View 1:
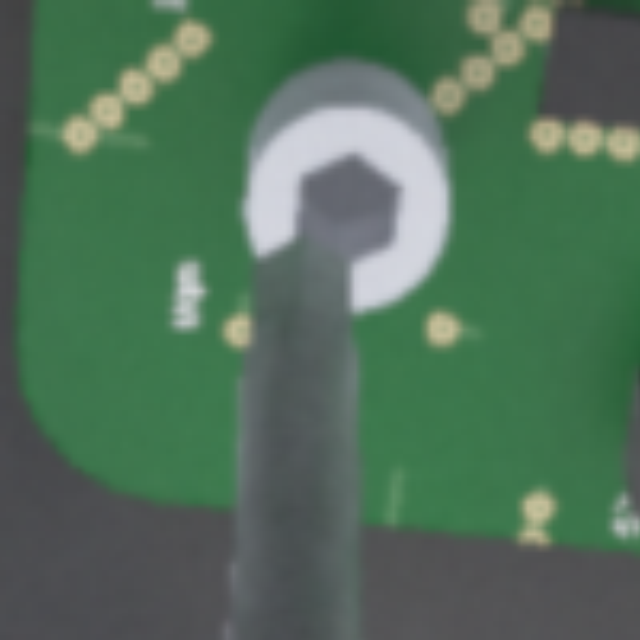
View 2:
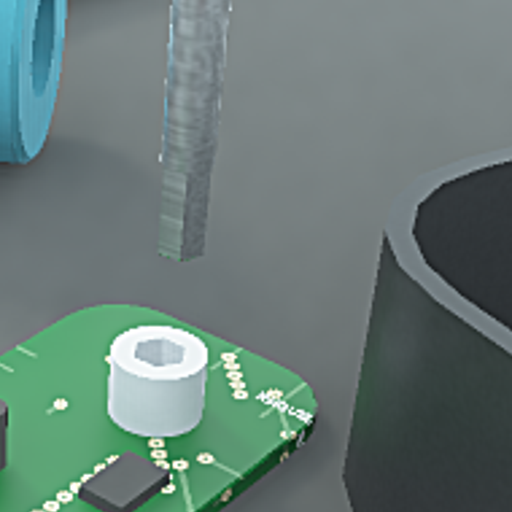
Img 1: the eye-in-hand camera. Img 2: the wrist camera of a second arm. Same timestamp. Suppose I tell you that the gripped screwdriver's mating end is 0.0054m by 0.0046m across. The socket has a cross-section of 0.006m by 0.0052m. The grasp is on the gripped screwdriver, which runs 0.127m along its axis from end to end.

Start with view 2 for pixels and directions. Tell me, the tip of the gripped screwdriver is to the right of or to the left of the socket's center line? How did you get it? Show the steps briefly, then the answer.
Tip at [180, 250], socket at [159, 352]
Gap along the axis ≈ 11.4 mm
Pushed straight in, it lands at [172, 343]
Its miss has a component of 12.3 px to the right
Scale that way ≈ 9.44 px/mm
Offset = 12.3 / 9.44 = 1.3 mm
Answer: right
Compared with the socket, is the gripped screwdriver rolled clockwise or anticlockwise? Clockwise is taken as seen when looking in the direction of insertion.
anticlockwise
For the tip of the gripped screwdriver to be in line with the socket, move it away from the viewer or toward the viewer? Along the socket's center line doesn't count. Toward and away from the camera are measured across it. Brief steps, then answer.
View 2: tip at [180, 250], socket at [159, 352]
View 1: tip at [301, 286], socket at [347, 210]
Let g be the gap along the axis, d the offset away from view 2's camera, and s the offset to the right in view 2
s ≈ 1.3 mm
In view 2 it looks 10.6 mm out along the axis: 0.84 g + 0.54 d = 10.6
In view 1 it looks -2.2 mm across the axis (right is positive): -0.89 d - 0.46 s = -2.2
Solving: g = 11.5 mm, d = 1.8 mm
Answer: toward
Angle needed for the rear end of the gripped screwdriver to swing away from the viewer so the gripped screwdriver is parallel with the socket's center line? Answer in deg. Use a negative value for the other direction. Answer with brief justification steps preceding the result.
If it were straight, the gripped screwdriver would be seen about 61° from end-on
It's seen about 61° from end-on
Its rear end leans 61 - 61 = 0°
Answer: 0
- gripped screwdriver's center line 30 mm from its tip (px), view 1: [297, 545]
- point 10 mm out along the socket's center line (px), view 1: [348, 281]
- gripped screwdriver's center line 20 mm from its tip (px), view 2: [195, 65]
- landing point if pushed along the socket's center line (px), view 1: [303, 205]
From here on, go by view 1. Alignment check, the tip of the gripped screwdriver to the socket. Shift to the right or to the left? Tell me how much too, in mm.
right, 2.3 mm
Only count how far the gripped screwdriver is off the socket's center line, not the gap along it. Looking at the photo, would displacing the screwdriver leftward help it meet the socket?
No
